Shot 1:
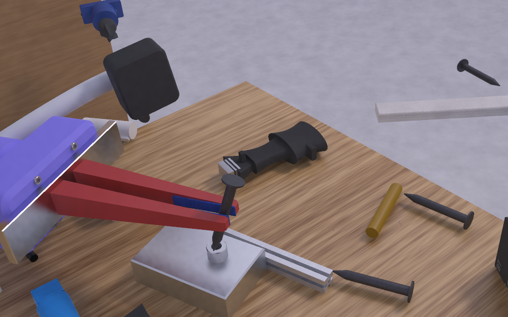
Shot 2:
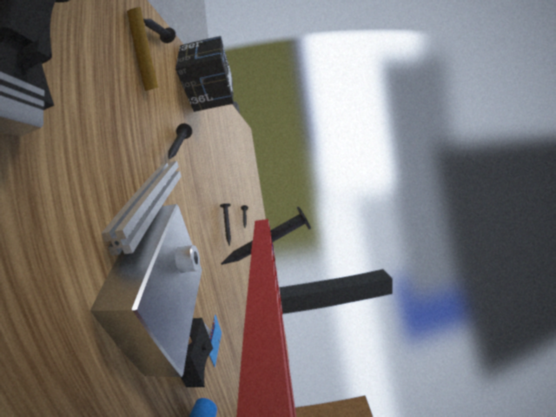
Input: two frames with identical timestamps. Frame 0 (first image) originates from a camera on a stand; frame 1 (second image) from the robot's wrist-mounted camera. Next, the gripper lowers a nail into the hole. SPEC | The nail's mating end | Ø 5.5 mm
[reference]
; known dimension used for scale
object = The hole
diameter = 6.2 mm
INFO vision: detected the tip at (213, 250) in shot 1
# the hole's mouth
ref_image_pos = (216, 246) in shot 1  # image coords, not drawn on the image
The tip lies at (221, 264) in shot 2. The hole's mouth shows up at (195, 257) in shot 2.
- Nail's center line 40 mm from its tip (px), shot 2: (295, 222)
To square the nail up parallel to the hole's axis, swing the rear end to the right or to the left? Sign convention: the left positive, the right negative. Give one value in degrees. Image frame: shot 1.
+20
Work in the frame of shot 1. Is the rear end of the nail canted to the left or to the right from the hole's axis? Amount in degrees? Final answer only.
Right, 20°
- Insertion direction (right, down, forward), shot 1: [0.08, 0.81, 0.58]
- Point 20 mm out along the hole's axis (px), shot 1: (212, 219)
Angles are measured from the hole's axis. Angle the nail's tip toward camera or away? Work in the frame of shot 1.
away
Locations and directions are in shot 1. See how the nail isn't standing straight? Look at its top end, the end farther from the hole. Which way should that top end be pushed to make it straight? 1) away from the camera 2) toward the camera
2
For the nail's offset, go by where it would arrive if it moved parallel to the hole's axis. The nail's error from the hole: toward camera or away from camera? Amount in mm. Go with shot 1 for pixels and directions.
Toward camera, 12 mm.
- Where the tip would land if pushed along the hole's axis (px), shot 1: (215, 261)
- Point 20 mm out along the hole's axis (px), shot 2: (239, 252)
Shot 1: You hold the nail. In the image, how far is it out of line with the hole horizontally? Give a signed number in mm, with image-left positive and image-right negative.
+2 mm
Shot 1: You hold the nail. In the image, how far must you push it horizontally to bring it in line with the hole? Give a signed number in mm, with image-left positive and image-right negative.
-2 mm
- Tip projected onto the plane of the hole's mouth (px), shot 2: (204, 266)
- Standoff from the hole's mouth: 8 mm
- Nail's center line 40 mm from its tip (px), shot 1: (231, 188)
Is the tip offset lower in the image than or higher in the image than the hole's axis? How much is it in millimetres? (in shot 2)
Lower, 4 mm
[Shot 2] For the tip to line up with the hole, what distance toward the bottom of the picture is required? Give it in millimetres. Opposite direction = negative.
-4
